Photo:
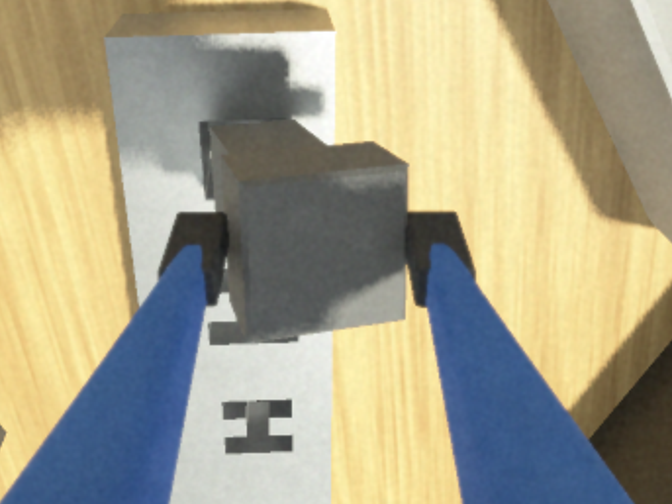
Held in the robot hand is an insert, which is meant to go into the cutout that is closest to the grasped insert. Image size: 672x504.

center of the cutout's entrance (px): [245, 161]
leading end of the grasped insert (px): [254, 164]
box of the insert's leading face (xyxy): [209, 119, 296, 209]
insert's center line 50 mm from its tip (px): [304, 226]
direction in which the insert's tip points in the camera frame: [-0.24, -0.30, 0.92]
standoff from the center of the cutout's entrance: 5.3 mm
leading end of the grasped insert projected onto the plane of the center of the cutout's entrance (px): [254, 156]
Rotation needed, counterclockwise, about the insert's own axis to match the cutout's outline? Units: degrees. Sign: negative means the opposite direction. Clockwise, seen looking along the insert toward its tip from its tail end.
0
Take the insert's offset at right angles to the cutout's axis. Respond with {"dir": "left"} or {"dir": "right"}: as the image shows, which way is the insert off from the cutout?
{"dir": "right"}
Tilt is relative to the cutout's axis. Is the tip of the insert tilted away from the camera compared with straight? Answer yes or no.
yes
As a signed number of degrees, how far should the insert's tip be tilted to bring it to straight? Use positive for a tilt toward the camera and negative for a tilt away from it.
+9°
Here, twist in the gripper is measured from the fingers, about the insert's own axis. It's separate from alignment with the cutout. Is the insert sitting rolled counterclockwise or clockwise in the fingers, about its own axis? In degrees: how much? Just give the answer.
counterclockwise, 1°
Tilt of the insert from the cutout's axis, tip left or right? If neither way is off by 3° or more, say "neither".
left
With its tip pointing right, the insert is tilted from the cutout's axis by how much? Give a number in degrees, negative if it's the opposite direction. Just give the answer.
-12
